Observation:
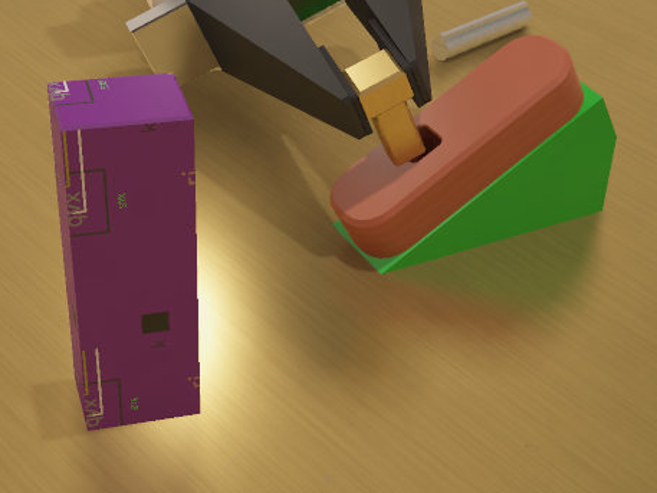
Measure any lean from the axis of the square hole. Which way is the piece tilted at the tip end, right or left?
Left
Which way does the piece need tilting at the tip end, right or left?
Right
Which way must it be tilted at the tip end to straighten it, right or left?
right
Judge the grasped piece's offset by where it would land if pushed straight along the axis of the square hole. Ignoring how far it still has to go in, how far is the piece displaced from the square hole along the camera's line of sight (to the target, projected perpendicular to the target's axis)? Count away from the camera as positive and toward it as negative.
-1.1 mm
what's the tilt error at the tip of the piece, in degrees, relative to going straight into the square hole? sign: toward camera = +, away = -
+3°
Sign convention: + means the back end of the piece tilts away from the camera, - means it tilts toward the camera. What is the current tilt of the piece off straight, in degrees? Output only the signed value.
+3
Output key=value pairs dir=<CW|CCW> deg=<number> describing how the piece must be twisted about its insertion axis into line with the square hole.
dir=CCW deg=10
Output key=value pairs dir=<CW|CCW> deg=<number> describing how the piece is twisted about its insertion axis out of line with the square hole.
dir=CW deg=10
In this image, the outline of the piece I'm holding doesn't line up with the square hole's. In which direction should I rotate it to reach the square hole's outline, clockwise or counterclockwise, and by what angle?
Counterclockwise, 10°.
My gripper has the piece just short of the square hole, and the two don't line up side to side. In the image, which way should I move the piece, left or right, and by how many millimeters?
Right, 4.1 mm
